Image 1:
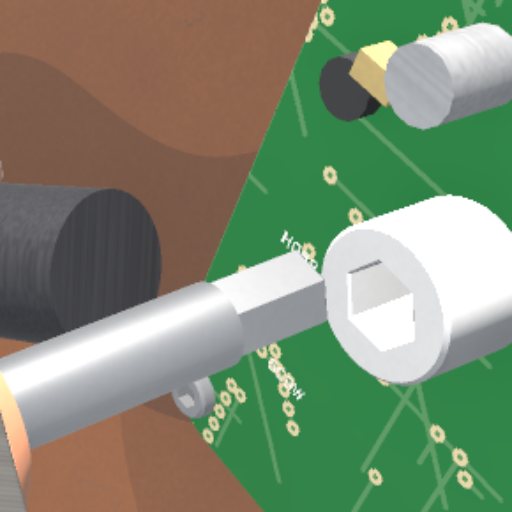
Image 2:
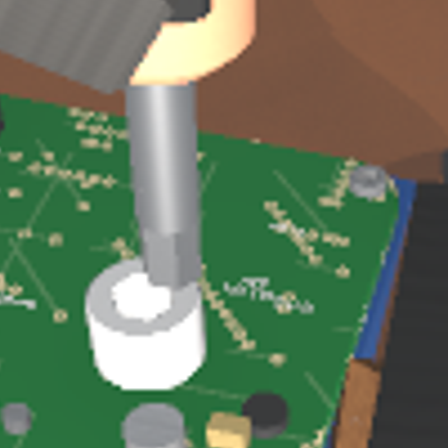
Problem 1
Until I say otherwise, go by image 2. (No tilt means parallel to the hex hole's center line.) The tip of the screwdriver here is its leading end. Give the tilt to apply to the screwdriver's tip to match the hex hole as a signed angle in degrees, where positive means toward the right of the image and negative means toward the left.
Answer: +2°
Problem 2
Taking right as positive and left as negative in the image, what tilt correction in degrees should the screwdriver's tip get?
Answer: 2°
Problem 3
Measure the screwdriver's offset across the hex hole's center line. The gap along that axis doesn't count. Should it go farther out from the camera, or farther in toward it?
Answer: Farther out from the camera, 1.8 mm.
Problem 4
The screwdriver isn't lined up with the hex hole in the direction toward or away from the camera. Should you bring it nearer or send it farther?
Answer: Farther
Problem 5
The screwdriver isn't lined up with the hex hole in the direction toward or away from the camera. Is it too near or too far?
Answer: Too near
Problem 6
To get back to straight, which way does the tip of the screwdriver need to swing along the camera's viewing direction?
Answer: Away from the camera
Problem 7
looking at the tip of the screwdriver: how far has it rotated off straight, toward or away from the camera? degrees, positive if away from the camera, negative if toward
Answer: -3°
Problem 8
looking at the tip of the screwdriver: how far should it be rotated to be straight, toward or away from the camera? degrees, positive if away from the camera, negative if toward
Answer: +3°
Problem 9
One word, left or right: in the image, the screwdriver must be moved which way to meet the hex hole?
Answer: left
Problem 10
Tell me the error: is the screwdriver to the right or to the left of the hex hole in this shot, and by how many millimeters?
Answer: To the right, 4.0 millimeters
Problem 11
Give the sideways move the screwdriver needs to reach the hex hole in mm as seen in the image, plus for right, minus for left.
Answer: -4.0 mm
